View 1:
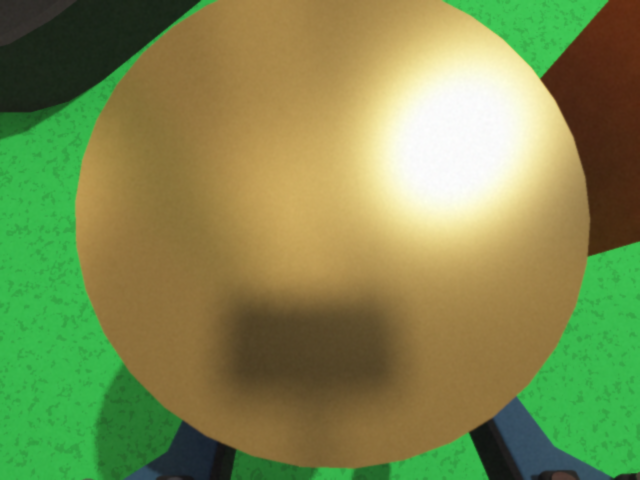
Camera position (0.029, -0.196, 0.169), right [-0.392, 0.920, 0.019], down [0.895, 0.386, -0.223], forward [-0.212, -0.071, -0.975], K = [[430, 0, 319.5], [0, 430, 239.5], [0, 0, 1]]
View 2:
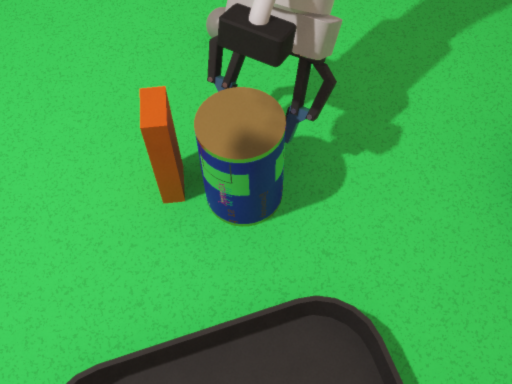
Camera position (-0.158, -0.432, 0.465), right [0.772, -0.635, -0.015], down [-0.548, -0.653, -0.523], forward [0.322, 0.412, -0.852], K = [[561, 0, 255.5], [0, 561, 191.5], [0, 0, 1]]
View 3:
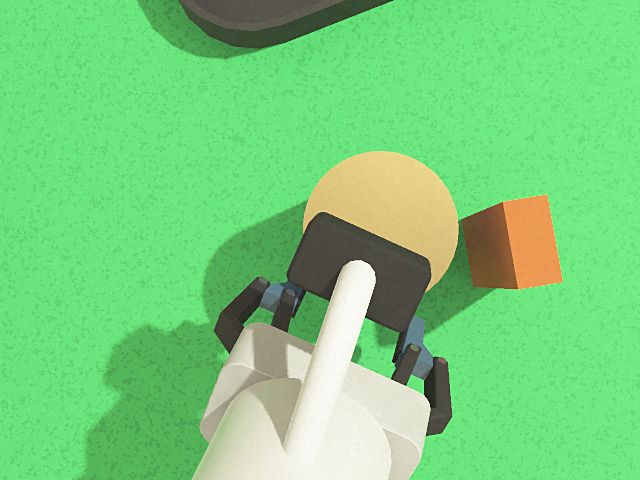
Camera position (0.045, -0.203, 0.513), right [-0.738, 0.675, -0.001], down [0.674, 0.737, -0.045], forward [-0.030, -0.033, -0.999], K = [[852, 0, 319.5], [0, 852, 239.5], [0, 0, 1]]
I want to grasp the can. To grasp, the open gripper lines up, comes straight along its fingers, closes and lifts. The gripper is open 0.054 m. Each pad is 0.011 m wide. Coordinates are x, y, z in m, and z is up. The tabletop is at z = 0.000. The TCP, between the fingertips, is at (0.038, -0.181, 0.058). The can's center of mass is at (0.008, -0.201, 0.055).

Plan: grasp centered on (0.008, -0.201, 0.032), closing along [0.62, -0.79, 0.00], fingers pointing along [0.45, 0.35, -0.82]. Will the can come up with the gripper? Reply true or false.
false
